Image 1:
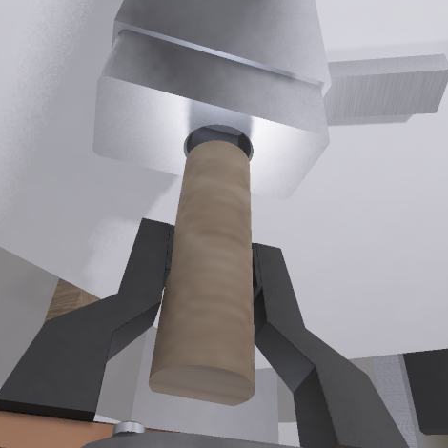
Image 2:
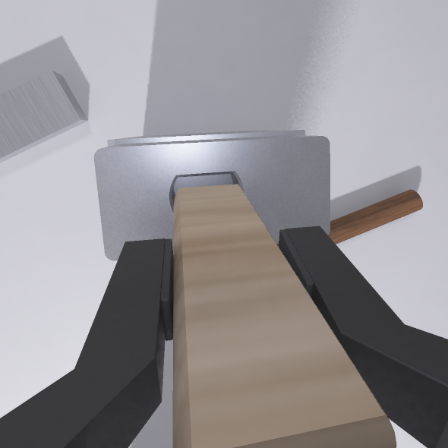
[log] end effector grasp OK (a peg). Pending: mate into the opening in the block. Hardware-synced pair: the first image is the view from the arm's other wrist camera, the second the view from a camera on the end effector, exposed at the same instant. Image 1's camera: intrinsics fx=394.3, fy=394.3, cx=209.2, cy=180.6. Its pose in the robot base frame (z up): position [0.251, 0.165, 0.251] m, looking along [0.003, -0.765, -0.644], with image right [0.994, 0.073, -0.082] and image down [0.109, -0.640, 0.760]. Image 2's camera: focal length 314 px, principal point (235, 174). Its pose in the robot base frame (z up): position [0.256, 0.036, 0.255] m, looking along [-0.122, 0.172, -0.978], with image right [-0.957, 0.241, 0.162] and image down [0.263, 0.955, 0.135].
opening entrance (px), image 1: (218, 151)
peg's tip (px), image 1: (217, 166)
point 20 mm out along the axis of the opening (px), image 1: (214, 192)
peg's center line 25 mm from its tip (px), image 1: (213, 217)
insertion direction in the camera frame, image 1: [0.08, -0.76, 0.64]
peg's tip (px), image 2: (209, 205)
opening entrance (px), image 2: (207, 196)
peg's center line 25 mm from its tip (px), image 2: (220, 241)
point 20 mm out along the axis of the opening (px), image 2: (212, 209)
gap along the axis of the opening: 9.0 mm
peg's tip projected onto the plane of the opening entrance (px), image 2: (207, 199)
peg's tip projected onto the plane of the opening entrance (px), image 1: (219, 148)

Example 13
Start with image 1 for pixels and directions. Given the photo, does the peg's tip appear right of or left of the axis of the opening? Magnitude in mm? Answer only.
0.3 mm right

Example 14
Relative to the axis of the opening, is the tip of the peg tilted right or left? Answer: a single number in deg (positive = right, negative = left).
-1

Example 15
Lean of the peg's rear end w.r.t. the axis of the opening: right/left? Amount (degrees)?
1 degree right

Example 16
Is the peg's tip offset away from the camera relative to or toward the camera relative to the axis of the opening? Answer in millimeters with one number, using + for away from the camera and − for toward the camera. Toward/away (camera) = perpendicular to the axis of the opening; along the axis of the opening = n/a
-1.2

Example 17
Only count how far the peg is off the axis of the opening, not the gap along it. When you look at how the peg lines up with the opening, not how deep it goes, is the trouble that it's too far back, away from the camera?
No

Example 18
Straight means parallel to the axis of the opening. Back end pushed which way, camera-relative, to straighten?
Away from the camera.

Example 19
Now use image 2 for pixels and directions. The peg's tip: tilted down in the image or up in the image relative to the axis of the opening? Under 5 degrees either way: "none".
up

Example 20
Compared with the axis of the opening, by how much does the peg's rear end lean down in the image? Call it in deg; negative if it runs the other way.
+8
